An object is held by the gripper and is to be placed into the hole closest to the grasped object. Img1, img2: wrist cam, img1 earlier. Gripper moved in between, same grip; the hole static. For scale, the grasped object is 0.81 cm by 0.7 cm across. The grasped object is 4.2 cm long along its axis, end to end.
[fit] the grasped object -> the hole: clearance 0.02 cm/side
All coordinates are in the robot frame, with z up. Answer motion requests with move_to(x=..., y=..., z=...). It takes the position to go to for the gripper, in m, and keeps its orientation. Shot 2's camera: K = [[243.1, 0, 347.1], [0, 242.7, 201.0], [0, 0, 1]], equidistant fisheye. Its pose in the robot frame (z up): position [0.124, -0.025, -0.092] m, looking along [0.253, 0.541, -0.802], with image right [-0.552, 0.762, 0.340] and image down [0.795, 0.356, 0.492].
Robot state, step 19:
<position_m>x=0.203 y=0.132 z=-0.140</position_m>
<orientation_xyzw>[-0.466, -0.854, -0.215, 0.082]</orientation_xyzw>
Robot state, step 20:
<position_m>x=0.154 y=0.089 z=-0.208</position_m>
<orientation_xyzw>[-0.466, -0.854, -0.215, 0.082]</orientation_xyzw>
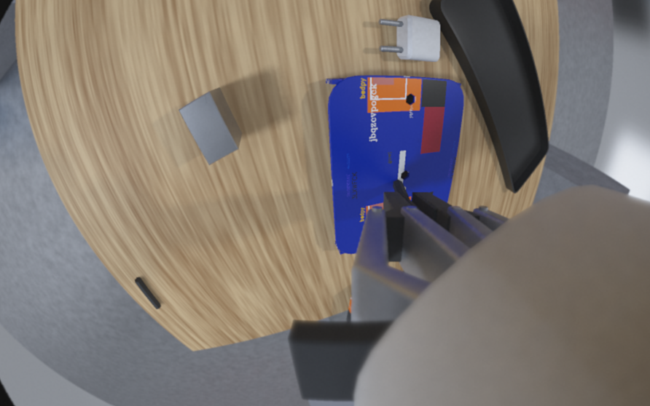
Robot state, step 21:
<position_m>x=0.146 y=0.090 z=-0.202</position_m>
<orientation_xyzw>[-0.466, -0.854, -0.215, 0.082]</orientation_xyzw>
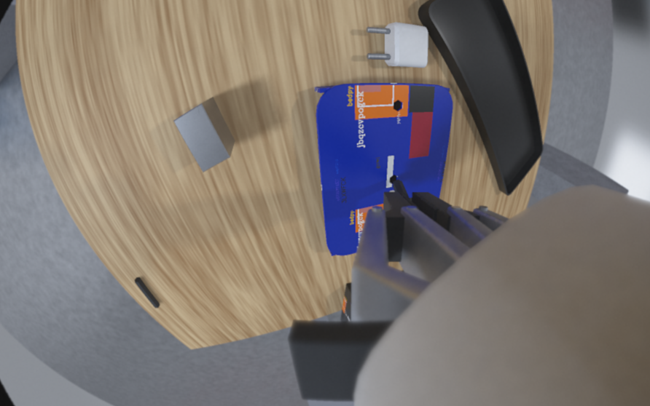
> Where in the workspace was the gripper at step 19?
x=0.203 y=0.132 z=-0.140
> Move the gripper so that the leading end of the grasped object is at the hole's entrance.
move_to(x=0.145, y=0.091, z=-0.209)
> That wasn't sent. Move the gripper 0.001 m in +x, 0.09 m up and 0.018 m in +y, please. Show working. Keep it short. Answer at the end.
Now at x=0.146 y=0.090 z=-0.202
Move by x=0.001 y=0.018 z=0.090
x: 0.146 + 0.001 = 0.147
y: 0.090 + 0.018 = 0.108
z: -0.202 + 0.090 = -0.112
So: move_to(x=0.147, y=0.108, z=-0.112)
